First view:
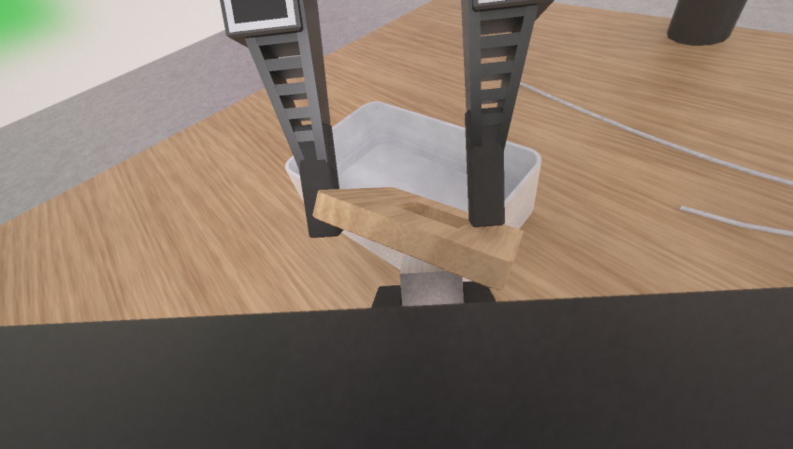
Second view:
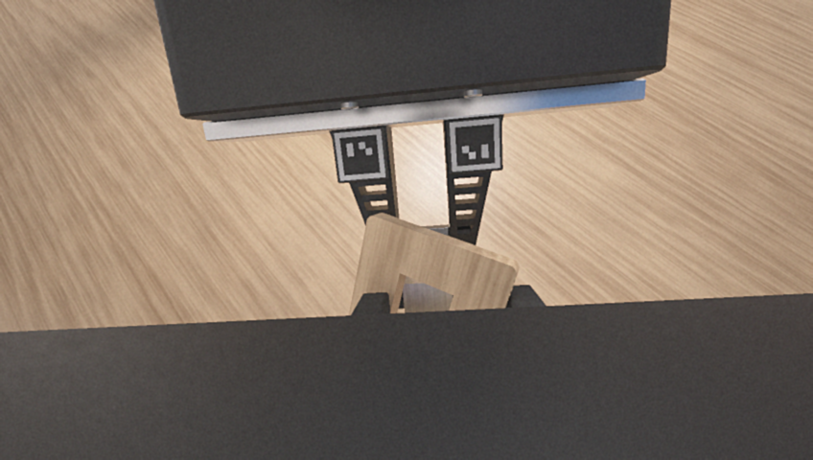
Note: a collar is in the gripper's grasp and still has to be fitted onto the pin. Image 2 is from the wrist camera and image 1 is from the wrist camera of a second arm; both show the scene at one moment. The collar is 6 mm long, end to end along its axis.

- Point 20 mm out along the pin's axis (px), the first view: (425,194)
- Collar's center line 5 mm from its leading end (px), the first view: (433,217)
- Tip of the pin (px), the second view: (428,305)
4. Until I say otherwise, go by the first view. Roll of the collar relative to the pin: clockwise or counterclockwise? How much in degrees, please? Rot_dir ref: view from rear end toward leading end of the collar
19° clockwise
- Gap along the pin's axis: 10 mm
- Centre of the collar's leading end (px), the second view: (426,301)
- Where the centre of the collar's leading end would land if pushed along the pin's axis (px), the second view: (427,290)
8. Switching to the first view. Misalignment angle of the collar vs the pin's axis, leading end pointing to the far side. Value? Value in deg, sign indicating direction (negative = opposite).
1
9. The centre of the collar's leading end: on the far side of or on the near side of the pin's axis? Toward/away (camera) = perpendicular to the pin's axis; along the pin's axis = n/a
Near side
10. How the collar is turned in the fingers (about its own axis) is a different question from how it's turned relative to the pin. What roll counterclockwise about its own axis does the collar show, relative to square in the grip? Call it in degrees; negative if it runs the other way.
-19
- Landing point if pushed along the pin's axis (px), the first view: (430,268)
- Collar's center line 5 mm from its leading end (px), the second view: (420,307)
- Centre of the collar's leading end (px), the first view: (428,235)
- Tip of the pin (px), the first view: (430,262)
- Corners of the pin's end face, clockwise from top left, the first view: (403,255), (456,252), (462,270), (399,273)
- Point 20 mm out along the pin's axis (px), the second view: (427,334)
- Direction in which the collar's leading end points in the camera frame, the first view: [-0.27, 0.93, 0.24]
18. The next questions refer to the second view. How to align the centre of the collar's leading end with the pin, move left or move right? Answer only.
Right
